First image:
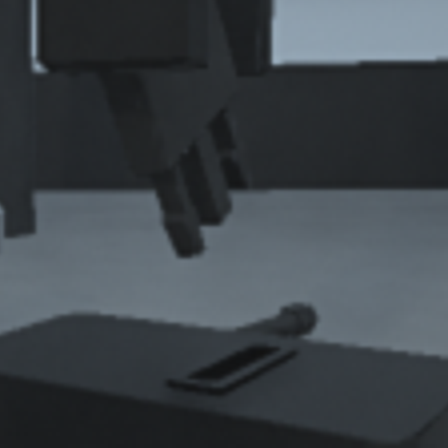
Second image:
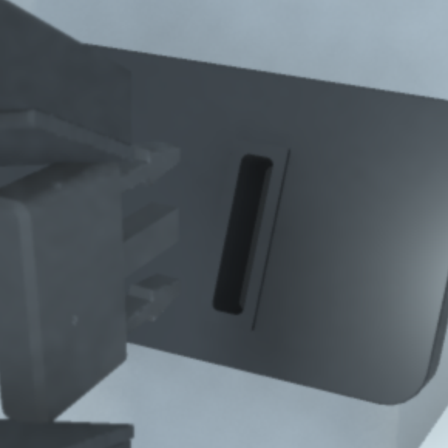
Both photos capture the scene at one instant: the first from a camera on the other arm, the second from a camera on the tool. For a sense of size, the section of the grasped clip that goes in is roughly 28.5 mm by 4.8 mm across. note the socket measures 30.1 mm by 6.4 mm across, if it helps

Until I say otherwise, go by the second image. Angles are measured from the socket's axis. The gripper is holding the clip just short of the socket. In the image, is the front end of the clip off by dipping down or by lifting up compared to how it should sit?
up
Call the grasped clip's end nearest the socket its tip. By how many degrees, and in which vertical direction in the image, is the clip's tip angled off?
25° up
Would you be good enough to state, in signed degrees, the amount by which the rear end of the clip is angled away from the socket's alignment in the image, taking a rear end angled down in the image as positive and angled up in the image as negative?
+25°
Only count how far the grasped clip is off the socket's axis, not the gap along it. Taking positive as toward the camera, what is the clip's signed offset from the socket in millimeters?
-4.6 mm
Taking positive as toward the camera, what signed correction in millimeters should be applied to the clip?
+4.6 mm
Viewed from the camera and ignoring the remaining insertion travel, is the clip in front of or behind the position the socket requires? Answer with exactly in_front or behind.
behind
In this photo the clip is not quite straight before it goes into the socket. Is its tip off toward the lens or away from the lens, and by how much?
Toward the lens, 7°
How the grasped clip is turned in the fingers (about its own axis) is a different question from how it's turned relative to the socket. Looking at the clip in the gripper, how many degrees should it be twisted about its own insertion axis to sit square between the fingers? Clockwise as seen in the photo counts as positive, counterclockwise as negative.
-14°
